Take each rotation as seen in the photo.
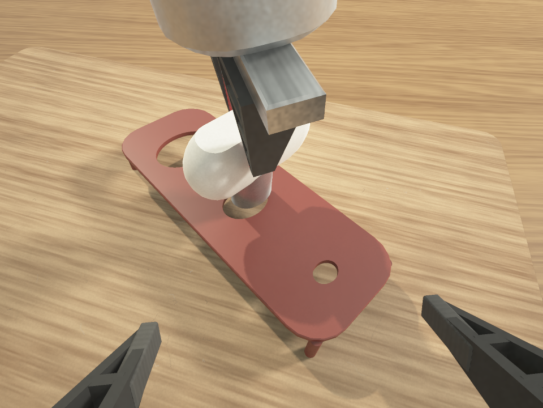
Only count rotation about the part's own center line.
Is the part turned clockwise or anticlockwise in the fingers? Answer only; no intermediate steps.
anticlockwise
